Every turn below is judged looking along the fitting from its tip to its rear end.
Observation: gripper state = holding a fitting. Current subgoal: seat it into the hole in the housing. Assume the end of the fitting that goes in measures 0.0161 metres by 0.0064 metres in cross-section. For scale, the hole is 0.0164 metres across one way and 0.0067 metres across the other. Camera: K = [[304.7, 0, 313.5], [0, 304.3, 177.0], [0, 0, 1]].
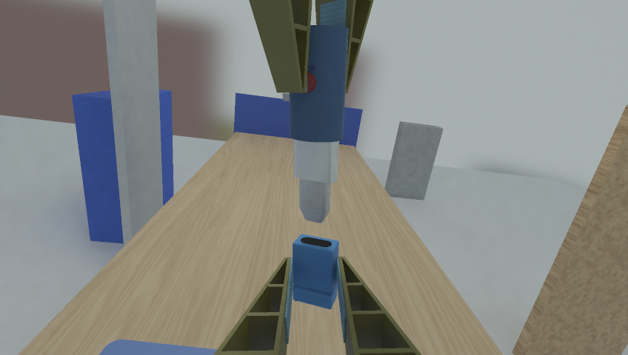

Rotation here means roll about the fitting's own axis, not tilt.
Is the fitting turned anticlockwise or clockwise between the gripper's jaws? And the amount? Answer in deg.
clockwise, 18 degrees
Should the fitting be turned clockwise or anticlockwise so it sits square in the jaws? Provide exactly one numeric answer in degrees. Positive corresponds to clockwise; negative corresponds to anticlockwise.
-18
